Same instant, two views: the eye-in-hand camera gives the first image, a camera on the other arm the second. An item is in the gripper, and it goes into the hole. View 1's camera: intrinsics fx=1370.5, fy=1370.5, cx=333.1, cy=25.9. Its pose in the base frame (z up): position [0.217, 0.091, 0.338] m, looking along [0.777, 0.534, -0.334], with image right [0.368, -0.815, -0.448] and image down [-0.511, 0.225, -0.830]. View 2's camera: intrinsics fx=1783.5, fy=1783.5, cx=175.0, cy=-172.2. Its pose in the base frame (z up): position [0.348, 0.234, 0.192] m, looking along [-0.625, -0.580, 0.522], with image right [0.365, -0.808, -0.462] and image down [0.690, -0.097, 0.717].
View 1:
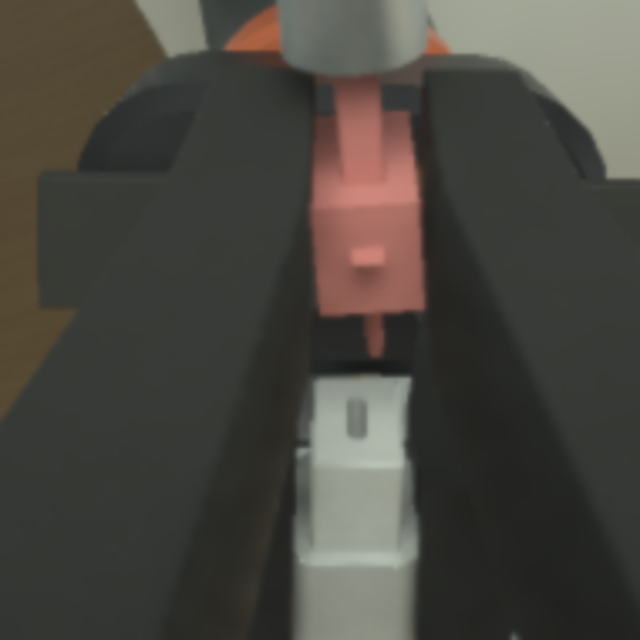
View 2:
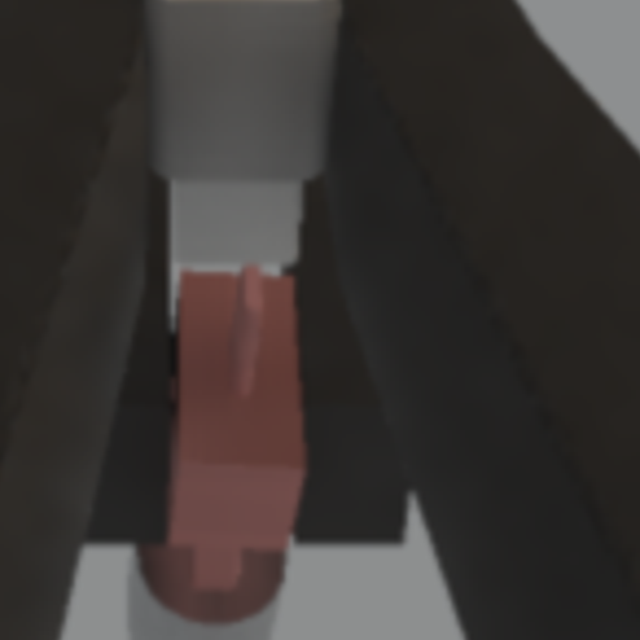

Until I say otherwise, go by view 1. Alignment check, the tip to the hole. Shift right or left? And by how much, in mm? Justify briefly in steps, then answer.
Tip at (375, 342), hole at (357, 418)
Gap along the axis ≈ 6.8 mm
Pushed straight in, it lands at (373, 406)
Its miss has a component of 16.0 px right
Scale that way ≈ 11.33 px/mm
Offset = 16.0 / 11.33 = 1.4 mm
Answer: Left, 1.4 mm

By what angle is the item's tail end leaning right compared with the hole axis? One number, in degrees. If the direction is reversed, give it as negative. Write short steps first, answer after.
Tip at (375, 342)
30 mm back along its center line: (353, 24)
If it were straight, that would be at (385, 23)
The difference has a component of 32.4 px left
At about 12.73 px/mm, that's 32.4 / 12.73 = 2.5 mm
Its tail end leans asin(2.5 / 30) = 5° that way, so its tip points right
Answer: -5

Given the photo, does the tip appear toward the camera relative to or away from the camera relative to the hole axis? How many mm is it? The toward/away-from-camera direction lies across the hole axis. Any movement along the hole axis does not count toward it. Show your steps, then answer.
Tip at (375, 342), hole at (357, 418)
Gap along the axis ≈ 6.8 mm
Pushed straight in, it lands at (373, 406)
Its miss has a component of 12.6 px away from the camera
Scale that way ≈ 7.27 px/mm
Offset = 12.6 / 7.27 = 1.7 mm
Answer: Away, 1.7 mm
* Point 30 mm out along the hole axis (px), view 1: (365, 110)
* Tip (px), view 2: (253, 284)
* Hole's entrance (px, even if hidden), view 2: (232, 197)
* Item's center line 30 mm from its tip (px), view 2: (210, 537)
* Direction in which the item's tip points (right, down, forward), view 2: [0.08, -0.80, -0.59]
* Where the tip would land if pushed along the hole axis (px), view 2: (256, 216)

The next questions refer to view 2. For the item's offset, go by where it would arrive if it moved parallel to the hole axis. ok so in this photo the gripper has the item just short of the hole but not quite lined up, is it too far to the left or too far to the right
too far to the right
